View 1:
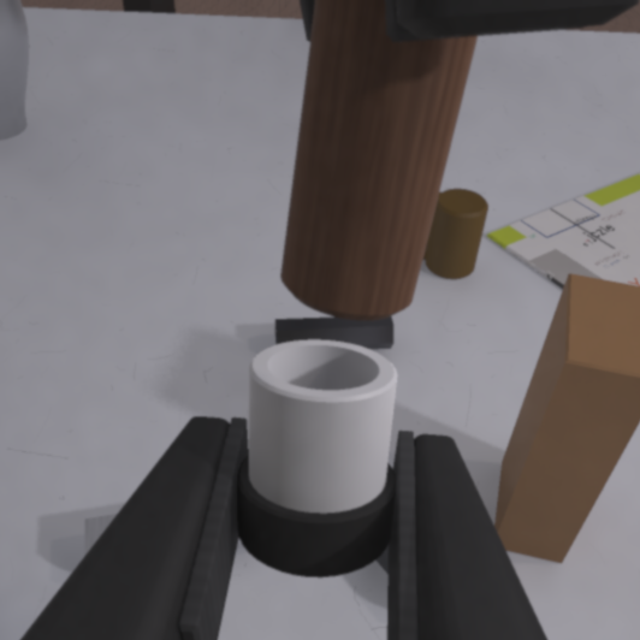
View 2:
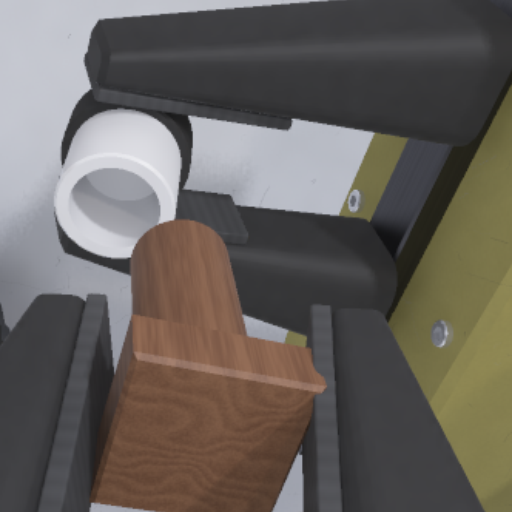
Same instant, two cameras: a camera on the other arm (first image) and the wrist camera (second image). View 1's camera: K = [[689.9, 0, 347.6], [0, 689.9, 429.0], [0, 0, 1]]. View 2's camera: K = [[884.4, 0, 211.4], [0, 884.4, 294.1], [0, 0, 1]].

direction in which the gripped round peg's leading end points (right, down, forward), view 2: [-0.10, -0.52, 0.85]
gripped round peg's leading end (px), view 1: (345, 295)
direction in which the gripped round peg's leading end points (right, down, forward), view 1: [-0.17, 0.81, 0.56]
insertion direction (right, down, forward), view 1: [-0.07, 0.88, 0.48]
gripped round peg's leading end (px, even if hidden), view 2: (179, 259)
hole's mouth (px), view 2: (114, 209)
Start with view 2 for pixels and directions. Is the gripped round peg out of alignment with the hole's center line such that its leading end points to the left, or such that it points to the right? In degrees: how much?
6° left
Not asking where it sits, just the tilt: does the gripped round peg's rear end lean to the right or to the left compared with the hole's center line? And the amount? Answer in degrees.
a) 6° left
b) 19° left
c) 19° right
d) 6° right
d
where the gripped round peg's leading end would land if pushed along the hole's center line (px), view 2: (183, 213)
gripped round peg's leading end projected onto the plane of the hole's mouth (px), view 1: (337, 404)
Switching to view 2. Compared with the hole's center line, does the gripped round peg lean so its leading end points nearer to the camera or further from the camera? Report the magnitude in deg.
6° further
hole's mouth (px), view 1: (323, 366)
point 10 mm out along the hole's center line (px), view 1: (328, 284)
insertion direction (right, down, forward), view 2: [0.03, -0.59, 0.81]
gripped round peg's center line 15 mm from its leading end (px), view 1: (375, 134)
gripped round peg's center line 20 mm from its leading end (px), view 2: (190, 344)
